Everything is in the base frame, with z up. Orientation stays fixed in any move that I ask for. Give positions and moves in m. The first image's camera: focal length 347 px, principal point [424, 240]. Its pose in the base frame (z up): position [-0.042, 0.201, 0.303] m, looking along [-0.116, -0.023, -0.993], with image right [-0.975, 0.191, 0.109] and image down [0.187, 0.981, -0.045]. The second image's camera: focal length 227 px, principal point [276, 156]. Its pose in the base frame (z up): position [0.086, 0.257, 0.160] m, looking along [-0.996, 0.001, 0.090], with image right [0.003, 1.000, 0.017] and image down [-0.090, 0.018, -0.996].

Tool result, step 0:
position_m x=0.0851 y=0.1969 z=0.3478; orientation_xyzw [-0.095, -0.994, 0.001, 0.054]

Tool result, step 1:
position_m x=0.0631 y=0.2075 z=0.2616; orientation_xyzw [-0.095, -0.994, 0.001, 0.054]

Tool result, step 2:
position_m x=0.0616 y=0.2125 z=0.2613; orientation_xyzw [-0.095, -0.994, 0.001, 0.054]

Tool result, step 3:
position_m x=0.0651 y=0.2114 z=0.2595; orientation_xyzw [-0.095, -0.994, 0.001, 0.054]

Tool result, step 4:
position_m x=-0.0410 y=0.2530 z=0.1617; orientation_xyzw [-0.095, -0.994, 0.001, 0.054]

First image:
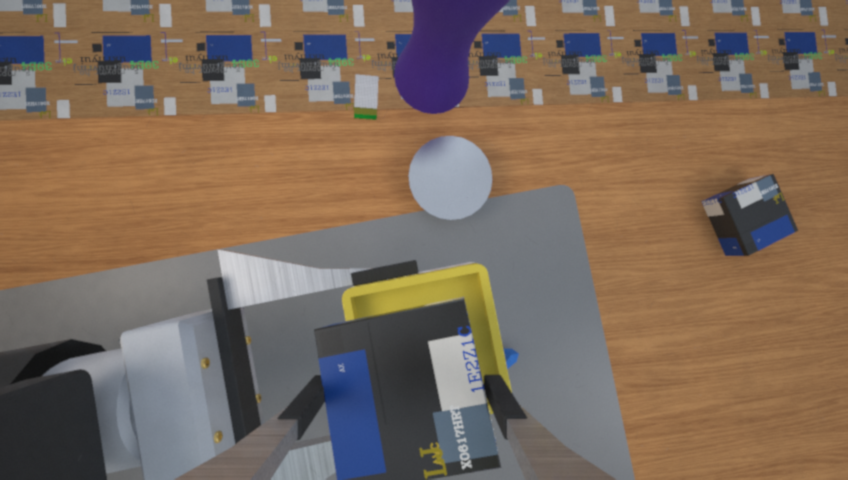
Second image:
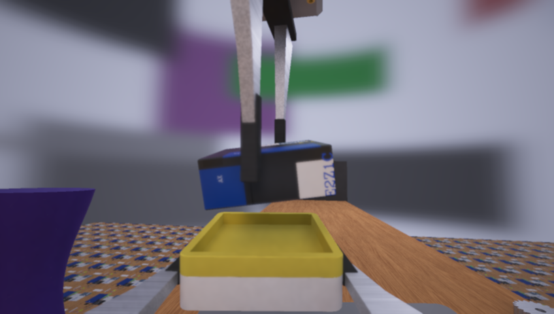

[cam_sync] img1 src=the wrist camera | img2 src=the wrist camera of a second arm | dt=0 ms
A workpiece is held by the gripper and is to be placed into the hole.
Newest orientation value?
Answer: [-0.095, -0.994, 0.001, 0.054]
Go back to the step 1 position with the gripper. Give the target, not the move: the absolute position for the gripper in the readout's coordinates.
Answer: x=0.0631 y=0.2075 z=0.2616
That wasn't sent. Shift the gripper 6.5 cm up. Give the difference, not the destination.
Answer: x=0.0000 y=0.0000 z=0.0650
